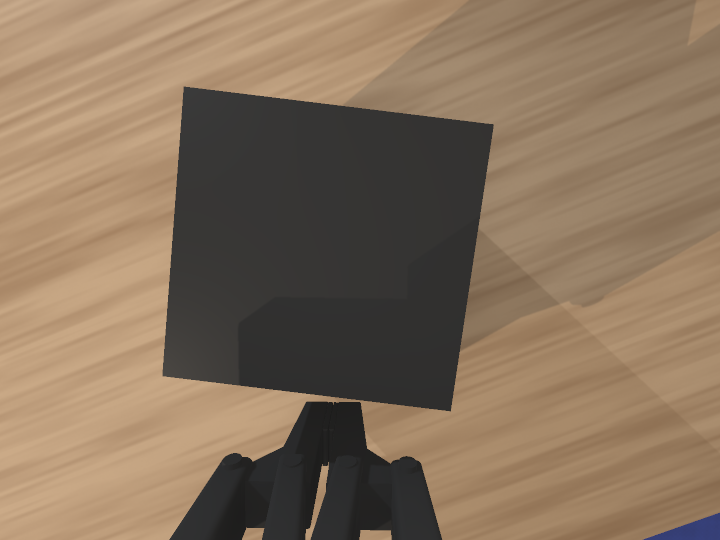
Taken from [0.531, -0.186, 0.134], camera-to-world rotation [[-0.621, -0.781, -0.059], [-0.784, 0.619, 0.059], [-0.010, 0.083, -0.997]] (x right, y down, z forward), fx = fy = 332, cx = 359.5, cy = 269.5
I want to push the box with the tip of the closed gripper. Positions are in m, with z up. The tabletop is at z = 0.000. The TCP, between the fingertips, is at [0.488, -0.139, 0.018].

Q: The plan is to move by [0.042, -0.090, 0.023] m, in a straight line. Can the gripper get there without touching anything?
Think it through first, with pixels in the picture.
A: Path of the gripper's tip: [333, 417] to [487, 147]
Height above the table: 0.018 m to 0.041 m
After 0.021 m, a finger hits the box at [448, 405].
Answer: No.

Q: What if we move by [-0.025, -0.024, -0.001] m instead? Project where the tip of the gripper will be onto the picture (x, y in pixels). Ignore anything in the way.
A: [427, 430]
